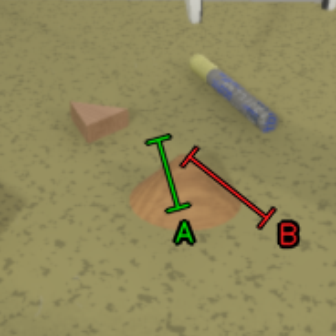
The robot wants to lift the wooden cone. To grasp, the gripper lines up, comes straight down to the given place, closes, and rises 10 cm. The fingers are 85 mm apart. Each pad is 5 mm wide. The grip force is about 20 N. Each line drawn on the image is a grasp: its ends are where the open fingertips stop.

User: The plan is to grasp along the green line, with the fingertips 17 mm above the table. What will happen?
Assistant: It slips out of the fingers as they lift.
